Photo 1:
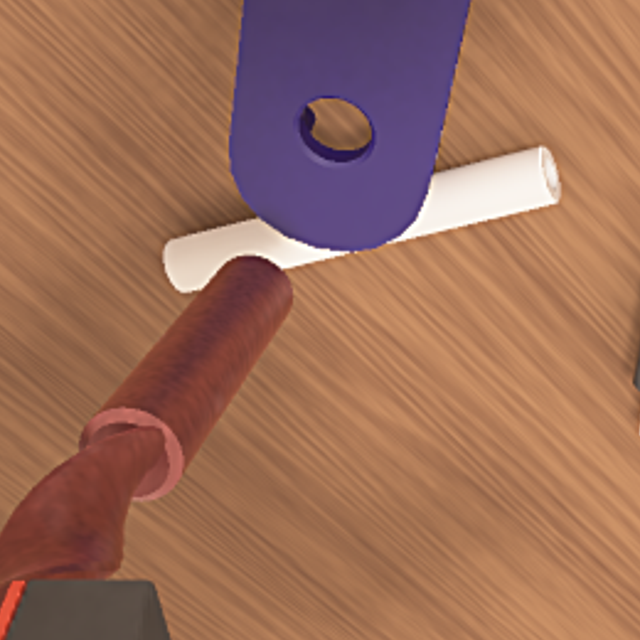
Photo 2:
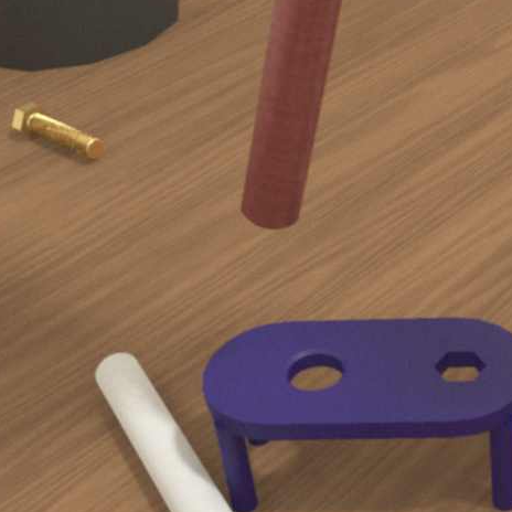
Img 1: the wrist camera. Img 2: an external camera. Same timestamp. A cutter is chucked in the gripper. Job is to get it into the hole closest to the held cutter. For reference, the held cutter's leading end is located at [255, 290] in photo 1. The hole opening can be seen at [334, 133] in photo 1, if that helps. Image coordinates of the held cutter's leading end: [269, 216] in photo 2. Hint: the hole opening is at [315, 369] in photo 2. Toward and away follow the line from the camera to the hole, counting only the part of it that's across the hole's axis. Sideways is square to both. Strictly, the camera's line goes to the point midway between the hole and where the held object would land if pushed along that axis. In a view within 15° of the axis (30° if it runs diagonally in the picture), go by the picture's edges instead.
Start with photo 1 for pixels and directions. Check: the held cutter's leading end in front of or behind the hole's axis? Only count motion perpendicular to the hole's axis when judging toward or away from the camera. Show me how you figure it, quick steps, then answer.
Photo 1: leading end at [255, 290], hole at [334, 133]
Photo 2: leading end at [269, 216], hole at [315, 369]
Let g be the gap along the axis, d the offset away from photo 1's camera, and s the offset to the right in photo 1
s ≈ -1.4 mm
In photo 1 it looks 22.2 mm out along the axis: 0.56 g + 0.83 d + 0.01 s = 22.2
In photo 2 it looks -3.9 mm across the axis (right is positive): -0.92 d - 0.4 s = -3.9
Solving: g = 32.5 mm, d = 4.8 mm
Answer: Behind

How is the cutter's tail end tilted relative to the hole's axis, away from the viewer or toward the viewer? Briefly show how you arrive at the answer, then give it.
If it were straight, the cutter would be seen about 41° from end-on
It's seen about 26° from end-on
Its tail end leans 41 - 26 = 15° toward the viewer, so its leading end points away from the viewer
Answer: Toward

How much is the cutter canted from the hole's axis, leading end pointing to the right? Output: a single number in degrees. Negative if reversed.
6
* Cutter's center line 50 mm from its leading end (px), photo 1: [114, 477]
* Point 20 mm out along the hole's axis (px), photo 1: [301, 211]
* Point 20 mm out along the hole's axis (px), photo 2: [301, 282]
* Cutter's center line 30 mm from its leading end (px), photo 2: [298, 58]
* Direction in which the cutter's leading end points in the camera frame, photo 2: [-0.21, 0.82, 0.53]
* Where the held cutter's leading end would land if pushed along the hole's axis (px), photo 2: [292, 361]
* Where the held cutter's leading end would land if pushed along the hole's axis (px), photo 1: [314, 154]

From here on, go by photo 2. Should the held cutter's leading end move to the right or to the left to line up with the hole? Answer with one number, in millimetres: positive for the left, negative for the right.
-3.8

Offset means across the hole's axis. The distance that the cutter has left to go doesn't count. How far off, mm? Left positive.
3.8 mm
